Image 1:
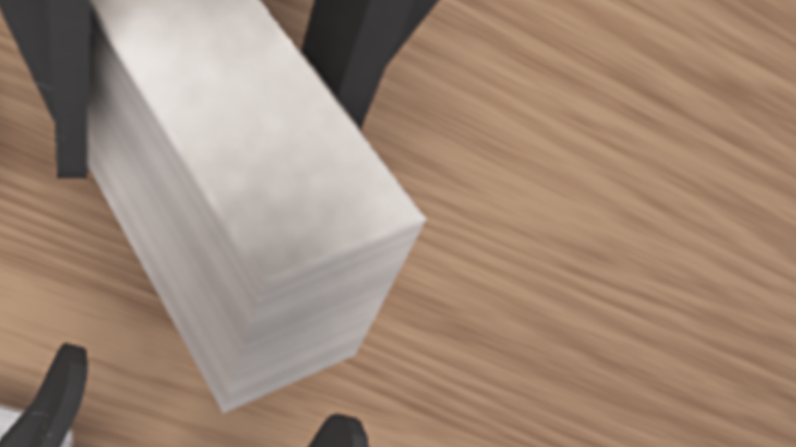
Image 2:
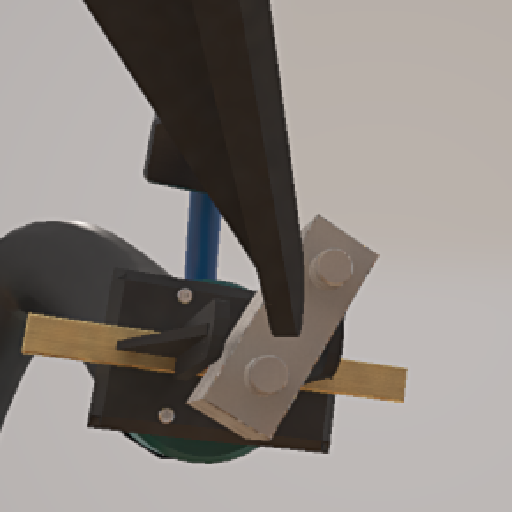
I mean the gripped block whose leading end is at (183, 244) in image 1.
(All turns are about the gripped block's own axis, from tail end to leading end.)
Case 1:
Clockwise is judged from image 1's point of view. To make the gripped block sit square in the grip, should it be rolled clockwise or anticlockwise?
clockwise
